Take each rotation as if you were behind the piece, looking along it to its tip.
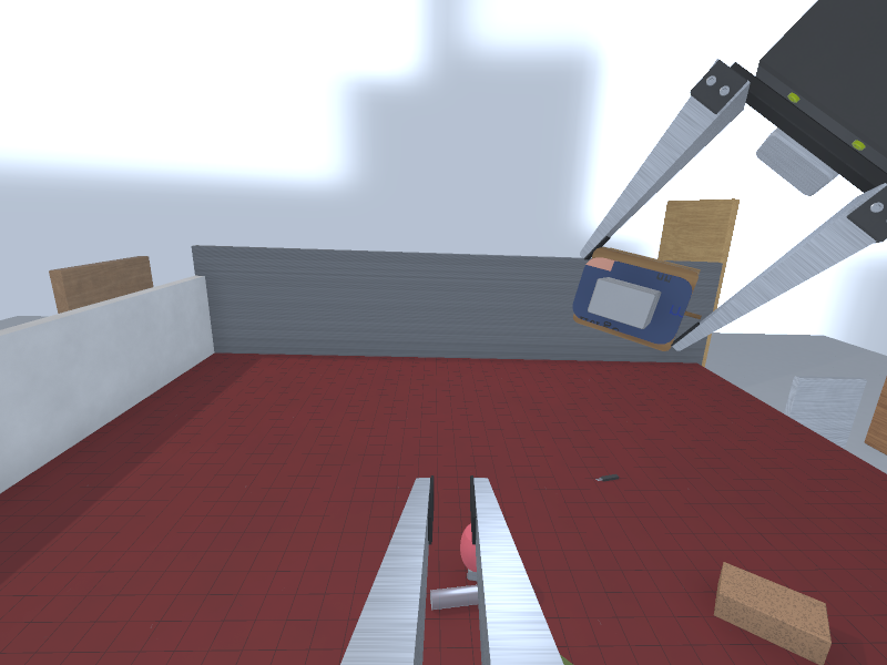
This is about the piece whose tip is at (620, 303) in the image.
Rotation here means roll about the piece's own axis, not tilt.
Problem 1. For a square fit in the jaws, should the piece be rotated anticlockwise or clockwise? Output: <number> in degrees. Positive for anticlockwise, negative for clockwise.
+29
